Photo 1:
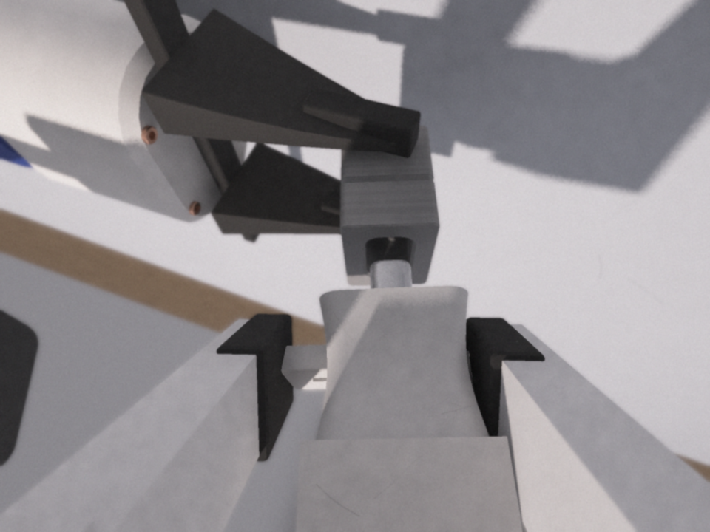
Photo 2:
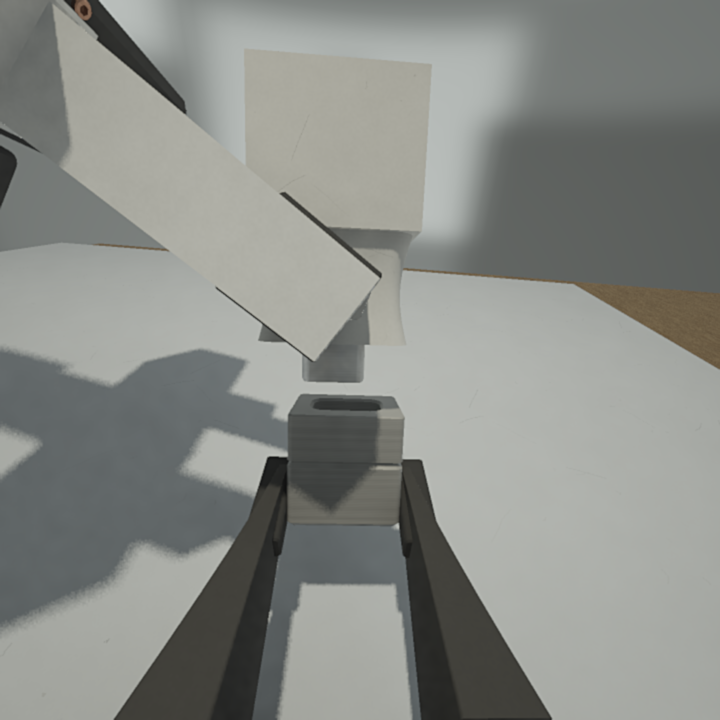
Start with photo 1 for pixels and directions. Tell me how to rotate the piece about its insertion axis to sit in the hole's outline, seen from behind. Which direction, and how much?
Clockwise, 1.5 degrees
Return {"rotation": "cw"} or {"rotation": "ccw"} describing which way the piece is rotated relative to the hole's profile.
{"rotation": "ccw"}
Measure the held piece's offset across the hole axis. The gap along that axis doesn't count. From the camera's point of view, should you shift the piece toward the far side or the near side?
The far side
